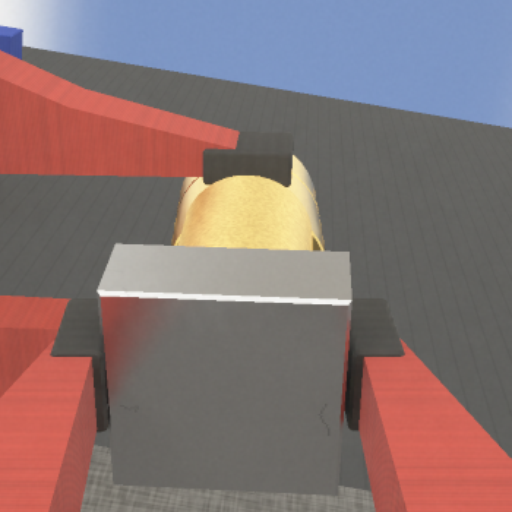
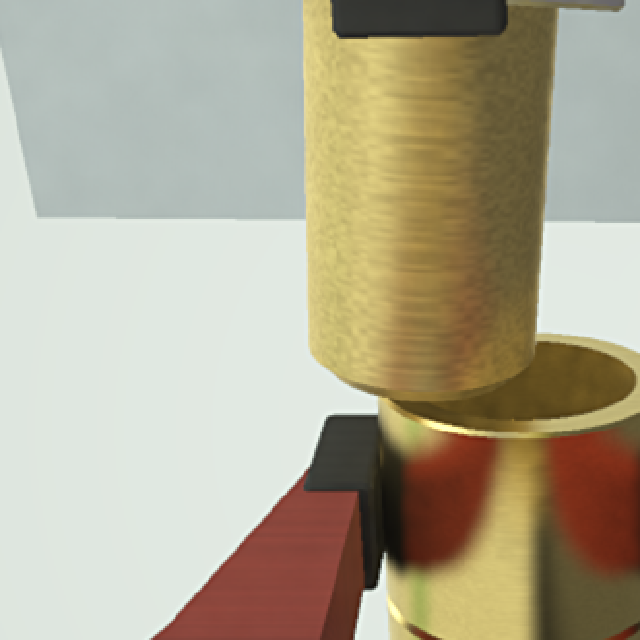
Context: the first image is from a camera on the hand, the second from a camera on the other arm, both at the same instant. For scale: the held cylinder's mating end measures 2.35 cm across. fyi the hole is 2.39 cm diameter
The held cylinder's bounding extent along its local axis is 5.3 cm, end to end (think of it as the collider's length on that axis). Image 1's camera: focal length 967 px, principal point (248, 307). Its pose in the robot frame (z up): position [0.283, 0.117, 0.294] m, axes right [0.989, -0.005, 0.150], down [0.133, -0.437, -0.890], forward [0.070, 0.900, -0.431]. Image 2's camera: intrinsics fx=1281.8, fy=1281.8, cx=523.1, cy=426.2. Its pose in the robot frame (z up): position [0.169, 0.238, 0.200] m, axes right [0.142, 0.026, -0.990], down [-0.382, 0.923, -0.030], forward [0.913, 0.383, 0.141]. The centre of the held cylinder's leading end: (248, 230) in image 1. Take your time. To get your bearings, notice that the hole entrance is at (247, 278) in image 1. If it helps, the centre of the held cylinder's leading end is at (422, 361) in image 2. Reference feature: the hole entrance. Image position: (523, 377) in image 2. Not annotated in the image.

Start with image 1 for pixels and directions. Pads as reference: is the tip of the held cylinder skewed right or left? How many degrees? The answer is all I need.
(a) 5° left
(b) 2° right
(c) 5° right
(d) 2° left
c

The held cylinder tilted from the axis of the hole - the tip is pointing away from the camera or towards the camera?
Towards

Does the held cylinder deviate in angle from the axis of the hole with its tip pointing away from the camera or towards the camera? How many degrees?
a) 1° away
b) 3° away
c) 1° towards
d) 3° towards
d

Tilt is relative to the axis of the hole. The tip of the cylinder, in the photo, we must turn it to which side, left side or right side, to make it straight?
left

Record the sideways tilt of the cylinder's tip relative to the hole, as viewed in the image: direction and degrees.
Right, 4°

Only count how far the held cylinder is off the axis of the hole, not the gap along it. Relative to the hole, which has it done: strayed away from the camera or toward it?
toward
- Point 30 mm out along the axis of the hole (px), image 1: (247, 357)
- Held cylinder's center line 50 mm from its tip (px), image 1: (225, 388)
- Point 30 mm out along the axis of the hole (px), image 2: (523, 85)
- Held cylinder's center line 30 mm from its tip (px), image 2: (429, 70)
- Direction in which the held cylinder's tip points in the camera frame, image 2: [-0.06, 0.89, 0.44]
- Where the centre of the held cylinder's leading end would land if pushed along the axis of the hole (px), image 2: (422, 377)
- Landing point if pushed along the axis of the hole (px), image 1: (248, 226)

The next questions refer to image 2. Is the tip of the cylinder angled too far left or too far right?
Too far left

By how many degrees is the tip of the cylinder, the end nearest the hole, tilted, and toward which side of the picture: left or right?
3° to the left
